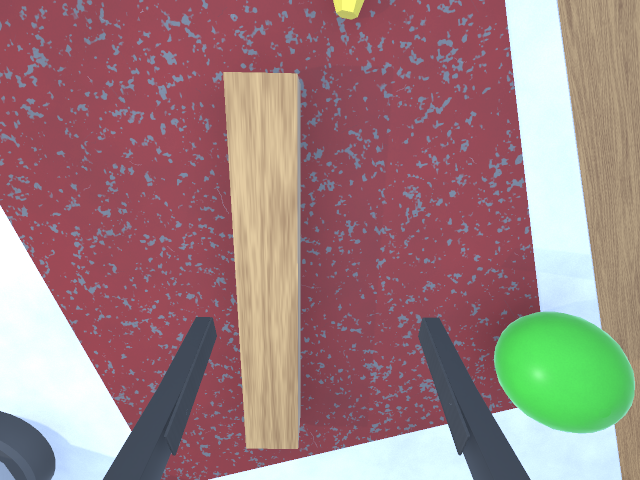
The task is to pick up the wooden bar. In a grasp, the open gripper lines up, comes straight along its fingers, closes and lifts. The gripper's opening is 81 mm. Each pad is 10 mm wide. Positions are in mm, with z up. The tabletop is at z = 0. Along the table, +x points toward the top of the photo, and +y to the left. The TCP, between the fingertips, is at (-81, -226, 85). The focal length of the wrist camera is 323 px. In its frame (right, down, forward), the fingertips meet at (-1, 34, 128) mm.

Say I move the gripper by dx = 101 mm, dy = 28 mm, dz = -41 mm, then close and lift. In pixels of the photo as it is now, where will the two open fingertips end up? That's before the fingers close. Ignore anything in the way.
(157, 67) and (346, 68)

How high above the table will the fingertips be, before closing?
44 mm

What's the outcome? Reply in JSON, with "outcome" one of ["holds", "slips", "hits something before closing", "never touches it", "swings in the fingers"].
{"outcome": "never touches it"}

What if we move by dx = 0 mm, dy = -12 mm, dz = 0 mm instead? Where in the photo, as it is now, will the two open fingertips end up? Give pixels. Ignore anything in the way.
(244, 326) and (449, 326)

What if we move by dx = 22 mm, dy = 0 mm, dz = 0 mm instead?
(209, 275) and (425, 276)

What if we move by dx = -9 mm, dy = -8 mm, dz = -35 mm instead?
(253, 304) and (413, 304)

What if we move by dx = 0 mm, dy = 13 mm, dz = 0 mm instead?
(182, 326) and (387, 327)

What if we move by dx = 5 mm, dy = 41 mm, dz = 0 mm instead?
(107, 315) and (315, 316)

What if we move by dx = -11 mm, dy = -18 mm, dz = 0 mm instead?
(263, 351) and (462, 351)

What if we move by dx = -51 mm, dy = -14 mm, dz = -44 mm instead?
(272, 364) and (413, 364)

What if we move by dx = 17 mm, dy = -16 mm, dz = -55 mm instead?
(271, 243) and (420, 244)
